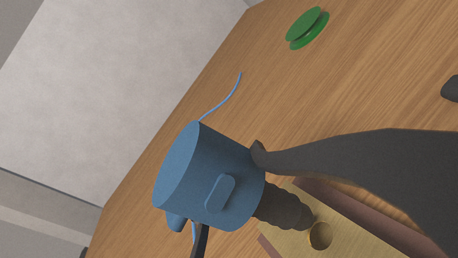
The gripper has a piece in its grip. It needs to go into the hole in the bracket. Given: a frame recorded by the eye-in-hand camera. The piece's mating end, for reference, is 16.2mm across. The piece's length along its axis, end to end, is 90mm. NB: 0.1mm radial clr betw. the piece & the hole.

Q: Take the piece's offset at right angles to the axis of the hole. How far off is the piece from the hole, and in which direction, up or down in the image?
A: 4.0 mm up
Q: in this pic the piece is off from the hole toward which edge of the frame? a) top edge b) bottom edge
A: a
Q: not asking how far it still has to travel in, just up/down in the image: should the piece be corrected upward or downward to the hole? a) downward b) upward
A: a
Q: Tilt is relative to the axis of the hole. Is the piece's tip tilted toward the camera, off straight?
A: Yes.
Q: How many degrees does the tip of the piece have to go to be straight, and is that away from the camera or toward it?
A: 1.7°, away from the camera
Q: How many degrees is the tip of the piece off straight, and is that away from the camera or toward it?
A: 1.7°, toward the camera
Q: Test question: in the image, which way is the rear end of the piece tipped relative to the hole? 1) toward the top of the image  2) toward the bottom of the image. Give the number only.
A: 2
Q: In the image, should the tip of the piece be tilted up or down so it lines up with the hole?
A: down
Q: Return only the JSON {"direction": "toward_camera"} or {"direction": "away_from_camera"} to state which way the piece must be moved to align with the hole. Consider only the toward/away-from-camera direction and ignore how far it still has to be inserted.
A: {"direction": "toward_camera"}
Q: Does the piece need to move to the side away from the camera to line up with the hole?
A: No
